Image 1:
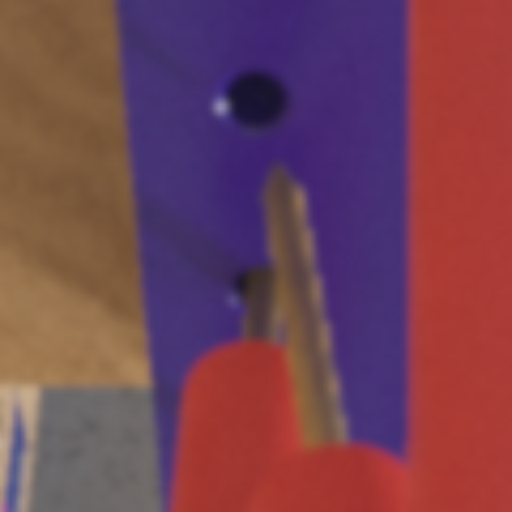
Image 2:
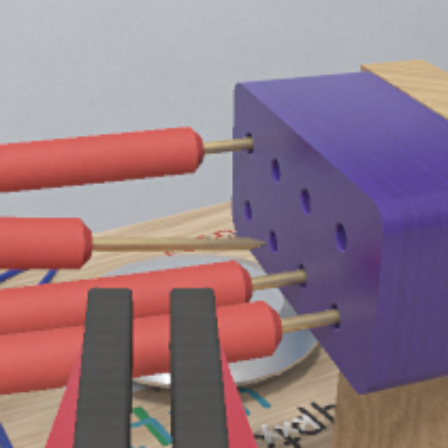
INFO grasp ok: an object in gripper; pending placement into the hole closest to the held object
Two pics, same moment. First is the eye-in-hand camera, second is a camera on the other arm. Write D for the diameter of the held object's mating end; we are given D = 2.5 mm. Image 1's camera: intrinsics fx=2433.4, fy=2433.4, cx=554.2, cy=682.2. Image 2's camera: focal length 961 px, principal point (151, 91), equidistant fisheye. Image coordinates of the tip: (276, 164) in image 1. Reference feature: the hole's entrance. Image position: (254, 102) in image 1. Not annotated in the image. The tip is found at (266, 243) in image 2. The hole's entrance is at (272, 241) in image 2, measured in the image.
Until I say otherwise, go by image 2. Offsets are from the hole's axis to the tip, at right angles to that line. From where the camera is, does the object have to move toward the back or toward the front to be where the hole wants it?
back

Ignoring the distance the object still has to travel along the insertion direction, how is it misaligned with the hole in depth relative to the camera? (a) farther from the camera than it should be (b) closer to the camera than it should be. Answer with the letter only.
b

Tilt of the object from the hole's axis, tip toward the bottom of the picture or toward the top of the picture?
Down

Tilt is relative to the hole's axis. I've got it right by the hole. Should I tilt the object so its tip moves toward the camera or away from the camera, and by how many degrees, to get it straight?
Tip toward the camera, 3°

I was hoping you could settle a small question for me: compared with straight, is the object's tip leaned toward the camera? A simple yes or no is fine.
No
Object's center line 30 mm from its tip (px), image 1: (324, 441)
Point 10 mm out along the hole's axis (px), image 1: (246, 184)
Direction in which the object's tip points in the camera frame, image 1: [-0.17, -0.68, 0.71]
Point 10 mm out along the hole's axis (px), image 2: (224, 248)
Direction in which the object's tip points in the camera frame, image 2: [0.97, 0.04, 0.26]
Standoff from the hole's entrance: 2 mm
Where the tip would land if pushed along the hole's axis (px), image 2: (278, 242)
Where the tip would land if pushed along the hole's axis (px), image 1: (278, 145)

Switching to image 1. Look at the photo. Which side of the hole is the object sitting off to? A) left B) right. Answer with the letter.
B
